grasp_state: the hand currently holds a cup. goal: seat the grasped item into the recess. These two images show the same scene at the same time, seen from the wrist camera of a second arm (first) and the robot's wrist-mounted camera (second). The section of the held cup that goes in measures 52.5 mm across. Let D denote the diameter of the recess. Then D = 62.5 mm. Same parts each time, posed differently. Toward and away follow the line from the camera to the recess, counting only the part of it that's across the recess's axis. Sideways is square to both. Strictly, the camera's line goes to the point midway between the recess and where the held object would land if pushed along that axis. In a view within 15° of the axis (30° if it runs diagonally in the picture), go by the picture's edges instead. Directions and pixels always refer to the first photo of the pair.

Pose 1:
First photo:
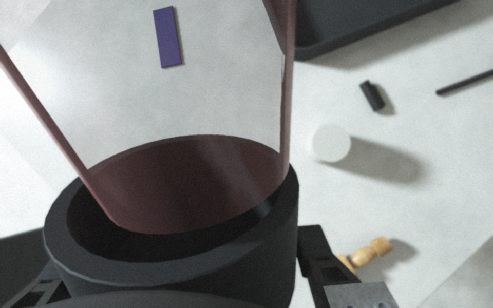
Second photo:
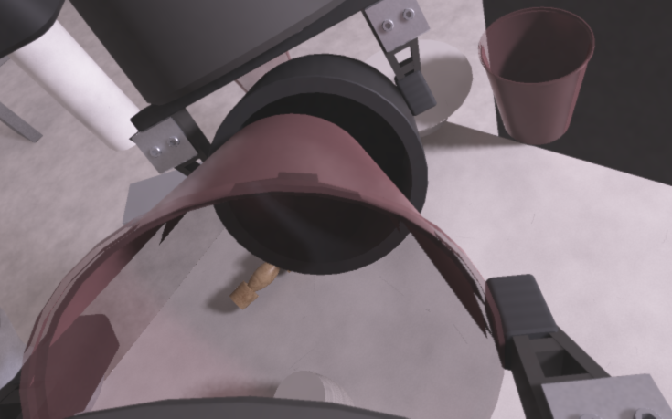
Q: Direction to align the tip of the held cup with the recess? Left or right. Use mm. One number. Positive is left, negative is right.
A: 6.1
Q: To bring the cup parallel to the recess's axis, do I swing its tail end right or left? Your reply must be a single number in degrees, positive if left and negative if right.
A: -6
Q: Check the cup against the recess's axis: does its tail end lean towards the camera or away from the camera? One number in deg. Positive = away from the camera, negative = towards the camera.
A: 3
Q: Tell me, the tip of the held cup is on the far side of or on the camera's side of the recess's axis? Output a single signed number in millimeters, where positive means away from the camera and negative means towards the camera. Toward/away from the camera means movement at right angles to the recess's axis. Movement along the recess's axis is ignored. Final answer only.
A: -4.6
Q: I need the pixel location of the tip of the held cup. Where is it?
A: x=199, y=170
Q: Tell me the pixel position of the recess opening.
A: x=180, y=181
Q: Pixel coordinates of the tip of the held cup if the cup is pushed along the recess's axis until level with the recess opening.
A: x=201, y=185
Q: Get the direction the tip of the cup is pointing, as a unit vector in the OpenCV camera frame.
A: [0.17, 0.89, 0.43]

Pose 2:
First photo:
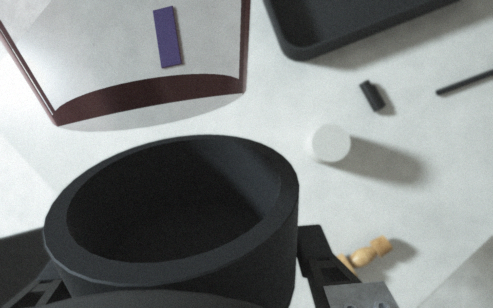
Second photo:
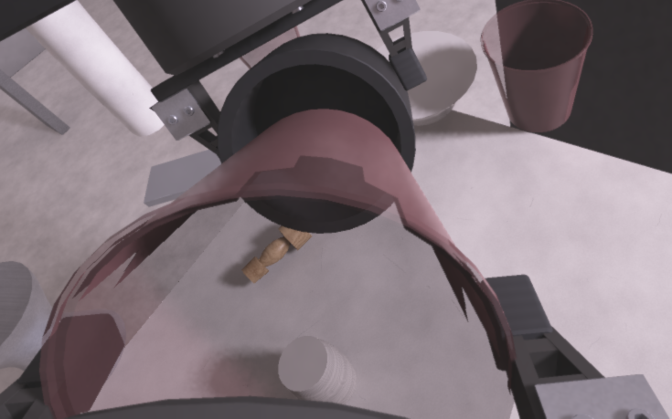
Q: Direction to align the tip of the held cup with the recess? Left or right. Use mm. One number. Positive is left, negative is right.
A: -1.9
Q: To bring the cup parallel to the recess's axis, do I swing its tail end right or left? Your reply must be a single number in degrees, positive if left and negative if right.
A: -2
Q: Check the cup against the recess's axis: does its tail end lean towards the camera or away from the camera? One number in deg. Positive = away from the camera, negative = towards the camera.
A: 1
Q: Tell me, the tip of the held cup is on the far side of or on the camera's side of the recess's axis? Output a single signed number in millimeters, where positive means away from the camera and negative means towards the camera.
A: 6.8
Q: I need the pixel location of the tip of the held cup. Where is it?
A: x=155, y=96
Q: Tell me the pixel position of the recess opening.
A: x=180, y=181
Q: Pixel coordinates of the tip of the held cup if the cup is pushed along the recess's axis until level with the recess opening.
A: x=171, y=172
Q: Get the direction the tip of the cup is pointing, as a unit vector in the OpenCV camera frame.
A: [0.09, 0.89, 0.45]

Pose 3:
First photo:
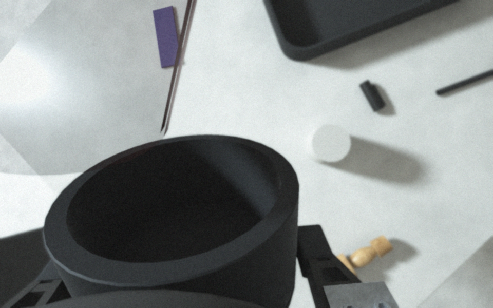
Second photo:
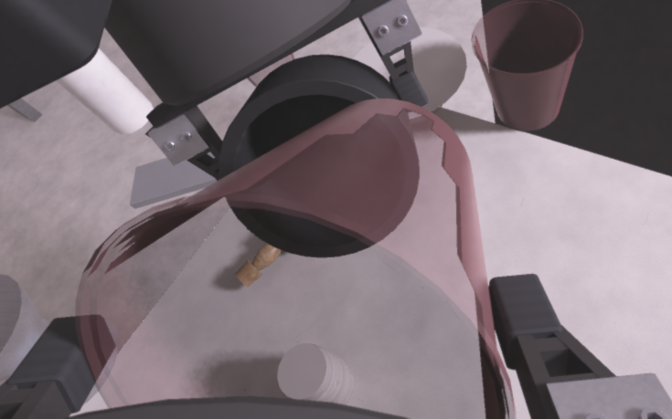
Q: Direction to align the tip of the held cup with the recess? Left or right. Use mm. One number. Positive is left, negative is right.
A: -23.6
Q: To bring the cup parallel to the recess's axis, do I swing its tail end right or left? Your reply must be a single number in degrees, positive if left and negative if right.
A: 11
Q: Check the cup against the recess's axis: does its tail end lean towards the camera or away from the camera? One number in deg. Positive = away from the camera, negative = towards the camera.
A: -12
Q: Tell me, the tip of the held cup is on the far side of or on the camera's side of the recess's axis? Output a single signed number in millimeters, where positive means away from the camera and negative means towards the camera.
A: 12.3
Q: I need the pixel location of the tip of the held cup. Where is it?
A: x=71, y=115
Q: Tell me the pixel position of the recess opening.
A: x=180, y=181
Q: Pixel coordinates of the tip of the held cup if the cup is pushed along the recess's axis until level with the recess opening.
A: x=96, y=184
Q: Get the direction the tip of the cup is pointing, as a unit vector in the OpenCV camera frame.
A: [-0.20, 0.82, 0.54]
